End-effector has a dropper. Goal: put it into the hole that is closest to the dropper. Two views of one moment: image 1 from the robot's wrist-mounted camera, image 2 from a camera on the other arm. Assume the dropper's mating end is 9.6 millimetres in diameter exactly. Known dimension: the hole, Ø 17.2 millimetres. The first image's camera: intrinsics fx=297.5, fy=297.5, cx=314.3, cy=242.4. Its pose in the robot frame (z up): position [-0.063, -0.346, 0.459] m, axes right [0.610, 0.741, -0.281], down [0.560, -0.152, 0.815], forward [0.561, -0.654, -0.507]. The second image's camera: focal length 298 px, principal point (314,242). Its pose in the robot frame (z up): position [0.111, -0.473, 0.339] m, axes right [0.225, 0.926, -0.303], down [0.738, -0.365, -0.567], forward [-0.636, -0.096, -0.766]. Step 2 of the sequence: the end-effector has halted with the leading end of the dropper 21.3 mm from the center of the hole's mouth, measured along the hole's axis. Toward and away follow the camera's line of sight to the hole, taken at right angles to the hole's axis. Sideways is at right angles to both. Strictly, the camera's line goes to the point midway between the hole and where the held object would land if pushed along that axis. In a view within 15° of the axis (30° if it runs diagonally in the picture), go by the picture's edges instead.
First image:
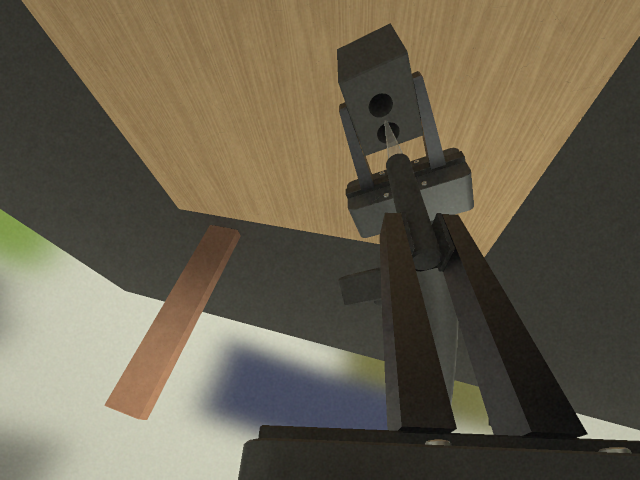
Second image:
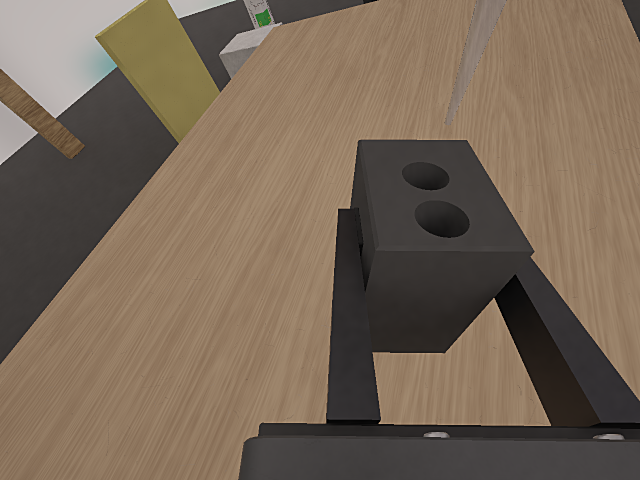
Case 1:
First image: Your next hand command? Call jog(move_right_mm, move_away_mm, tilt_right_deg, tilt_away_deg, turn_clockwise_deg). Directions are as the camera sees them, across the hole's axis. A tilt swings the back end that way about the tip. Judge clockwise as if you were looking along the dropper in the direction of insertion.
jog(-0.4, -2.2, 0, 0, 0)
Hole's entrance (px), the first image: (380,105)
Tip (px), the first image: (385,121)
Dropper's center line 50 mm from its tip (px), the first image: (397,161)
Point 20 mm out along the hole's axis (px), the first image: (384,117)
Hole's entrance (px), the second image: (425,175)
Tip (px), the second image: (447,123)
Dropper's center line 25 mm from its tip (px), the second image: (481,27)
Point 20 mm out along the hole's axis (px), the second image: (442,124)
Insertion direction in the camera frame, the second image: [0.00, 0.65, 0.76]
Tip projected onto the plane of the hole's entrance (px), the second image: (428,179)
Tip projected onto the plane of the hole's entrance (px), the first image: (382,108)
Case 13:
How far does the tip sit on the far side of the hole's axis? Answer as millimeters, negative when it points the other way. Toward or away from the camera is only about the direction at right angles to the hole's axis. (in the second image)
-1.8
